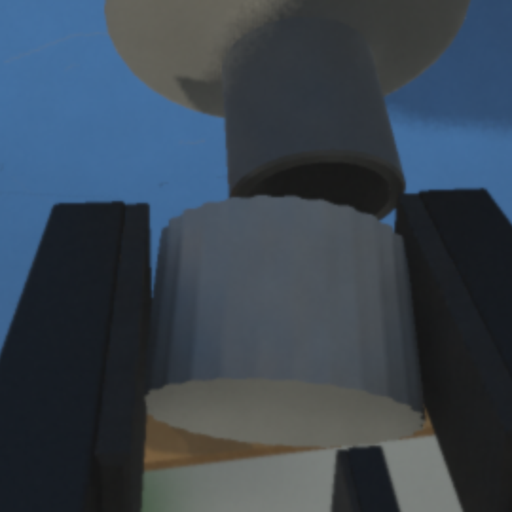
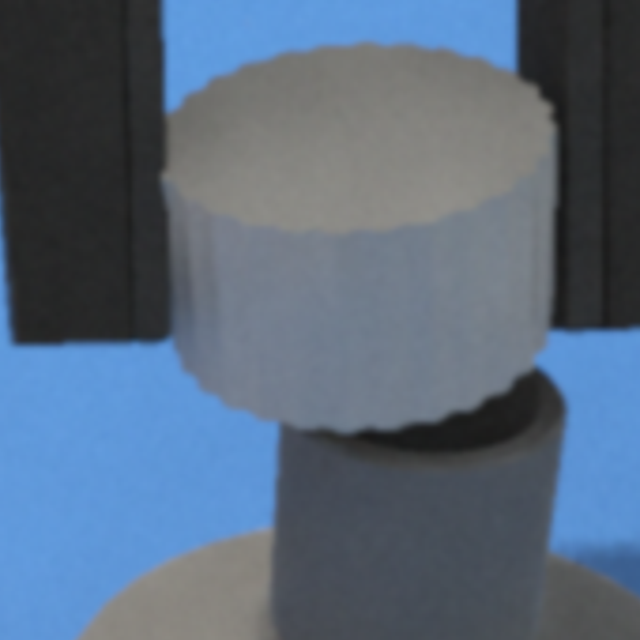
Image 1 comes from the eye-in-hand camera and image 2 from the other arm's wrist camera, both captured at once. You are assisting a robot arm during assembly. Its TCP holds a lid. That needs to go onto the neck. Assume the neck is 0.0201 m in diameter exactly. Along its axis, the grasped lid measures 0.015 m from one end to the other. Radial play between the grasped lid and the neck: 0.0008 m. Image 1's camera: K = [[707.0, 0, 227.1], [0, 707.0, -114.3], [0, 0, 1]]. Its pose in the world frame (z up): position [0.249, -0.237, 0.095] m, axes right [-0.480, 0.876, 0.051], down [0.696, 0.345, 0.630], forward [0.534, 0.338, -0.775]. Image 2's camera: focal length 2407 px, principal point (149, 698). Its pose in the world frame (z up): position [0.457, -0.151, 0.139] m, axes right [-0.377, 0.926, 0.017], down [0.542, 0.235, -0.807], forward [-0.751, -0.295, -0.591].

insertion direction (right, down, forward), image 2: [-0.02, 0.81, 0.59]
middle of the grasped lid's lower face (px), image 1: (281, 249)
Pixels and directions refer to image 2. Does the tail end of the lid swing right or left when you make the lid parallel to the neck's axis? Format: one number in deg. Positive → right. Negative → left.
6
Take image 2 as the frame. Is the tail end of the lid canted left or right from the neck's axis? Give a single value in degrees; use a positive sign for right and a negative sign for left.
-6
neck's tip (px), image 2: (423, 394)
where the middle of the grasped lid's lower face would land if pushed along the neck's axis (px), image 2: (355, 393)
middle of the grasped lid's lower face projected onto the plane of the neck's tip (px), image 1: (276, 200)
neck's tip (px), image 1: (317, 200)
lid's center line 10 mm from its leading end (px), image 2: (355, 194)
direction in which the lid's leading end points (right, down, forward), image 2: [0.09, 0.76, 0.65]
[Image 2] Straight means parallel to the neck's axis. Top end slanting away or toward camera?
toward
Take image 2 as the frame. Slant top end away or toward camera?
away
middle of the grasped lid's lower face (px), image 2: (360, 324)
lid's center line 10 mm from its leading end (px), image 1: (280, 359)
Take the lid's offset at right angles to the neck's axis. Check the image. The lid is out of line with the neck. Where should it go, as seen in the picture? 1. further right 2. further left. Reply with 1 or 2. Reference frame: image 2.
1
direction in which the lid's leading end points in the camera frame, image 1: [0.06, -0.68, 0.73]
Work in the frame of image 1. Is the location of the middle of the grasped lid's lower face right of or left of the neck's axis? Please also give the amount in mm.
5 mm left
